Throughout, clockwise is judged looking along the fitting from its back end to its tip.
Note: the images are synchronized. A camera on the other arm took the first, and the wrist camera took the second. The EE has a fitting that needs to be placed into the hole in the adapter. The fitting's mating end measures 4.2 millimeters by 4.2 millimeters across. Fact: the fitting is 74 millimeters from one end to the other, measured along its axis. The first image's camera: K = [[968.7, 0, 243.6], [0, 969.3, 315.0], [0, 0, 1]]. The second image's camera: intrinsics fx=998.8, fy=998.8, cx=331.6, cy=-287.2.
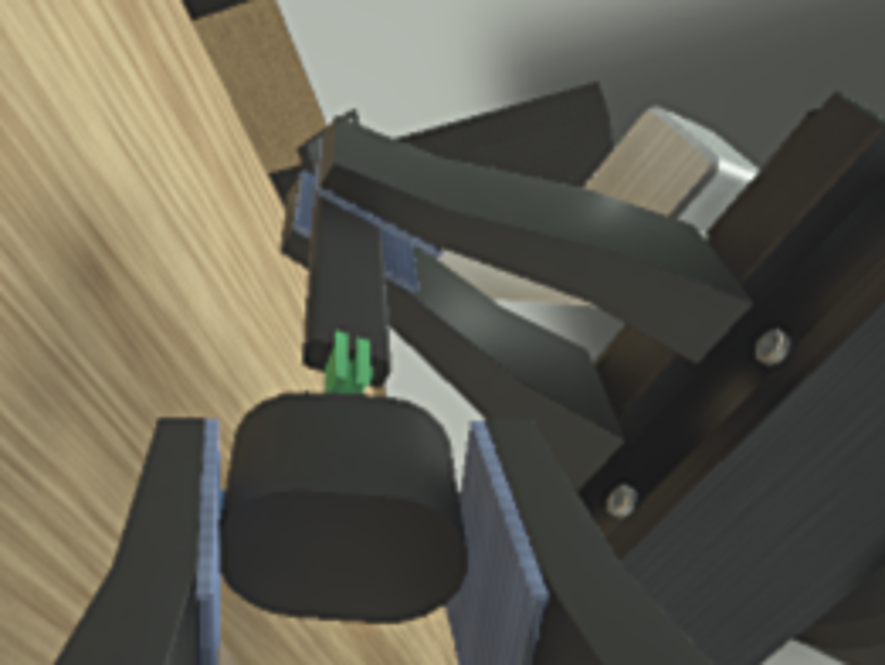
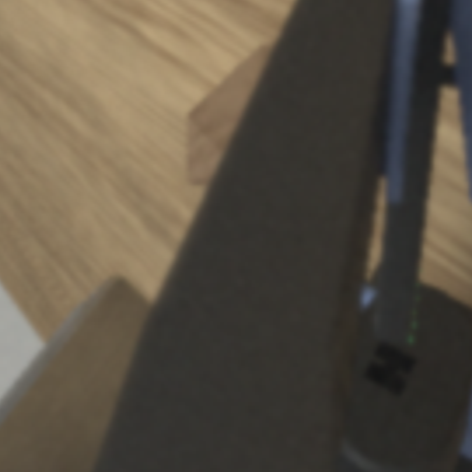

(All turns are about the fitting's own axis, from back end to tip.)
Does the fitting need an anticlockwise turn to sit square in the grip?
Yes

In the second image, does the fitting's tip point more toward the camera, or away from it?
Away

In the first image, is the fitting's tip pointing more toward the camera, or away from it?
Toward
